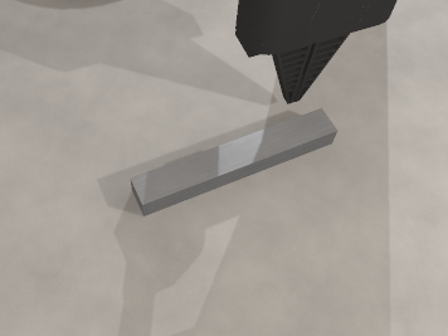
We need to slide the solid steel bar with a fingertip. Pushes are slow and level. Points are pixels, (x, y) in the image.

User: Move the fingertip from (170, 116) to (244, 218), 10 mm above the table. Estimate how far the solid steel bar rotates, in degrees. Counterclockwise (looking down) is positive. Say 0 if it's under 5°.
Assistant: 42
